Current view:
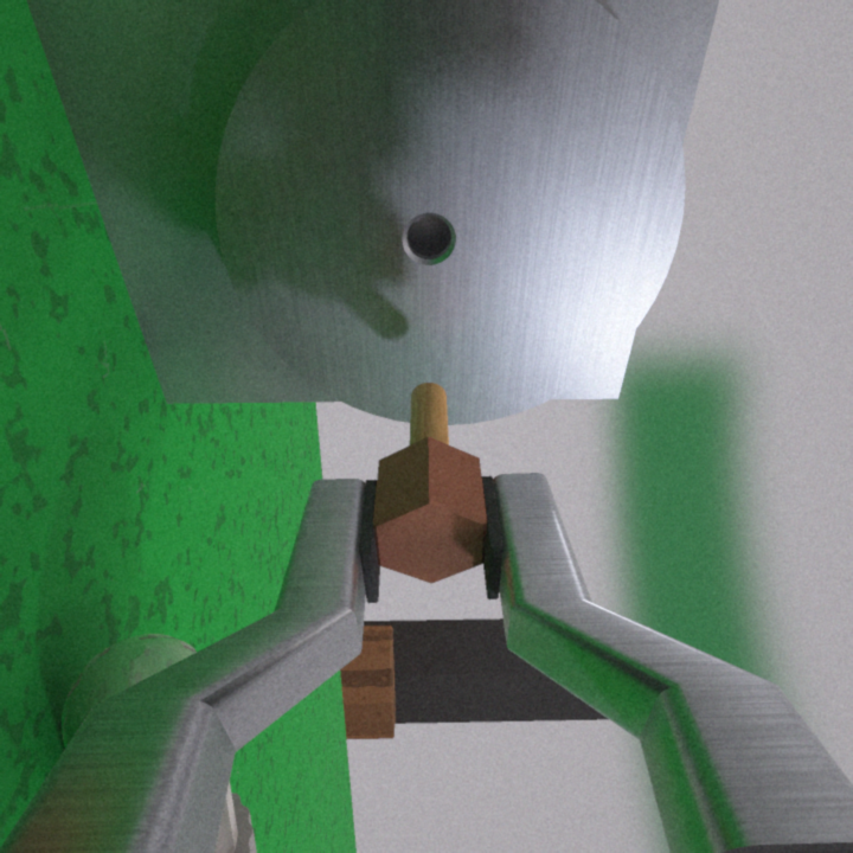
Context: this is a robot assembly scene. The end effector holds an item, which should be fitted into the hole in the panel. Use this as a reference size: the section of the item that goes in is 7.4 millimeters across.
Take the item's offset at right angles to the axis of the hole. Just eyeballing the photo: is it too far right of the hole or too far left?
It's too far left.
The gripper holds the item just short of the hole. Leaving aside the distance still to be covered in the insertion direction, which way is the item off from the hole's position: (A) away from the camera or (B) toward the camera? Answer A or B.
A
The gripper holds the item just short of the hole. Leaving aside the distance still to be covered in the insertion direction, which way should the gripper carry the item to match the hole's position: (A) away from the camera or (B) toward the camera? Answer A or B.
B
